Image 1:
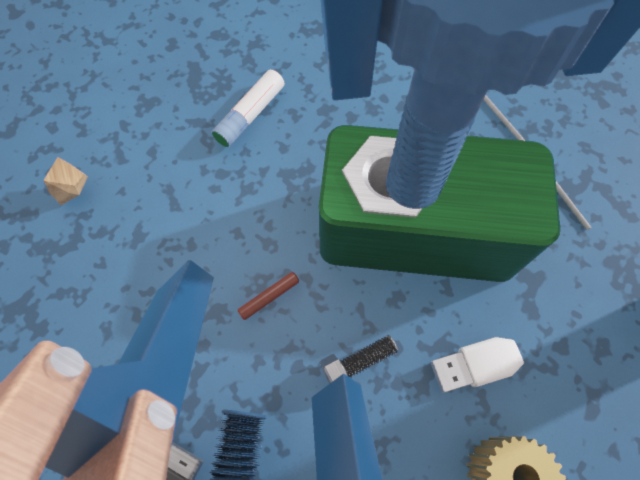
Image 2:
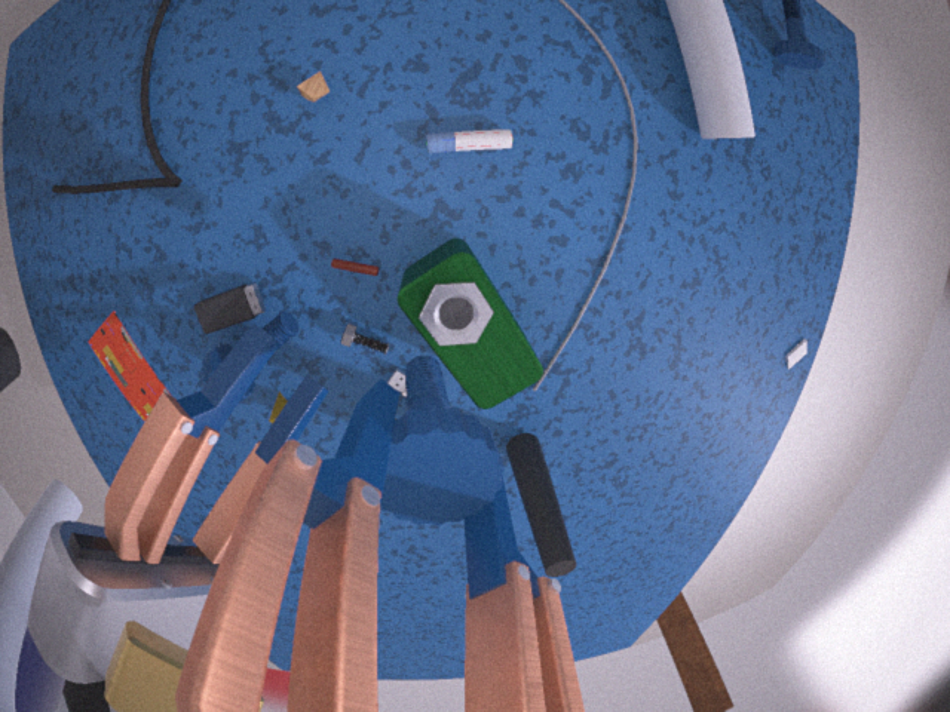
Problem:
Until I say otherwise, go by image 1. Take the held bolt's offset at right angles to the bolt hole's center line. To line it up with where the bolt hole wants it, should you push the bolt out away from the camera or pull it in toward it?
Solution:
Push out
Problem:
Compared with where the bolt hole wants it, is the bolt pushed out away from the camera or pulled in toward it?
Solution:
Pulled in
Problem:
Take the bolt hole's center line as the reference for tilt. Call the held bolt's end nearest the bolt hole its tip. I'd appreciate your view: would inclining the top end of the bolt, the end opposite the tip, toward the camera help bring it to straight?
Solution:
Yes
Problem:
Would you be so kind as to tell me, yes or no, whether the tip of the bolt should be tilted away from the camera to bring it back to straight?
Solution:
Yes
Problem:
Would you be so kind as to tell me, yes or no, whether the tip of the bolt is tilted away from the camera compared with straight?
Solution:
No
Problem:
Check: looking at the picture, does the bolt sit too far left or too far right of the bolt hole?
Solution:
Too far right
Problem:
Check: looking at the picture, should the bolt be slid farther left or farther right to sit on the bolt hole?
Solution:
Farther left
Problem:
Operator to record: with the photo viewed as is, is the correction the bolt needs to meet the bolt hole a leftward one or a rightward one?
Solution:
Leftward
